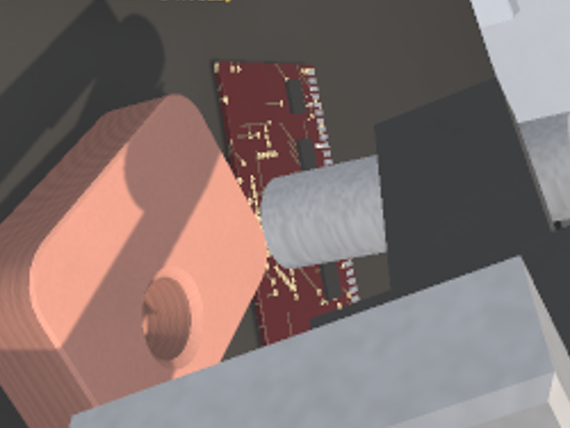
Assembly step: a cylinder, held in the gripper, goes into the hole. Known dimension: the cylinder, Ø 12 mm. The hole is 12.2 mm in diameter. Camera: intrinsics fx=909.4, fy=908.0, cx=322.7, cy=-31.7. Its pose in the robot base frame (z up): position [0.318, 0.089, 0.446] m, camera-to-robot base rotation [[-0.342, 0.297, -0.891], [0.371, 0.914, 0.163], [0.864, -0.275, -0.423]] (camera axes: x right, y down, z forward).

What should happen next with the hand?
Move the cylinder 10.3 mm down in the image and 10.2 mm away from the camera. Then slide it straight in.
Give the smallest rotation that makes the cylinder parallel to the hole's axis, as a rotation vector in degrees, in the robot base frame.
[0, 2, 0]
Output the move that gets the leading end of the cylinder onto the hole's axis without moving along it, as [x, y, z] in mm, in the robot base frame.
[-3.8, 14.0, 0.0]
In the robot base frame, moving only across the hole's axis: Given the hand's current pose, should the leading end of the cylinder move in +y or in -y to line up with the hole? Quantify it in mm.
+y, 14.0 mm
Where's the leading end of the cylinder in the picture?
(284, 222)
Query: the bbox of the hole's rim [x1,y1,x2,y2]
[148, 275, 198, 359]
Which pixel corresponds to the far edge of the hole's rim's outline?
(198, 311)
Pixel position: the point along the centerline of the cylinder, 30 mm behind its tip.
(497, 179)
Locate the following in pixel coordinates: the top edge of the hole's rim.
(170, 275)
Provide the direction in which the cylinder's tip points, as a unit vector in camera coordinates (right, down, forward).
[-0.88, 0.28, 0.39]
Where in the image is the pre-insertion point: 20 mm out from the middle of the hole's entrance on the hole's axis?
(284, 301)
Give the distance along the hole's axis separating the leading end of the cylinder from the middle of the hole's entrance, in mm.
27.9 mm
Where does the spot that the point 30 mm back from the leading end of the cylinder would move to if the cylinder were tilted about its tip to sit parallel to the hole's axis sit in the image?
(496, 183)
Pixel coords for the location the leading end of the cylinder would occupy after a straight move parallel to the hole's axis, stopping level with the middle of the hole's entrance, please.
(123, 252)
